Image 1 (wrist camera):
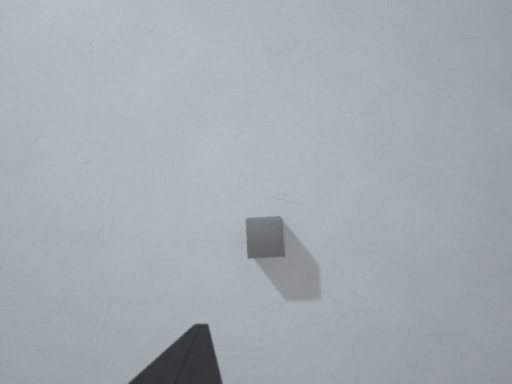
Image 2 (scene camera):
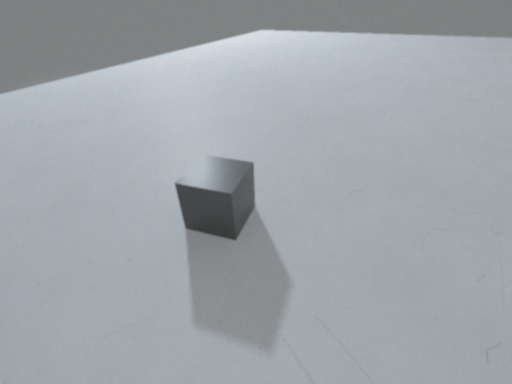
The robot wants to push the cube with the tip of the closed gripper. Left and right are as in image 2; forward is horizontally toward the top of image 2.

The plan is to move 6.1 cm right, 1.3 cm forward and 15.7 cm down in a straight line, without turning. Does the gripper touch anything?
No
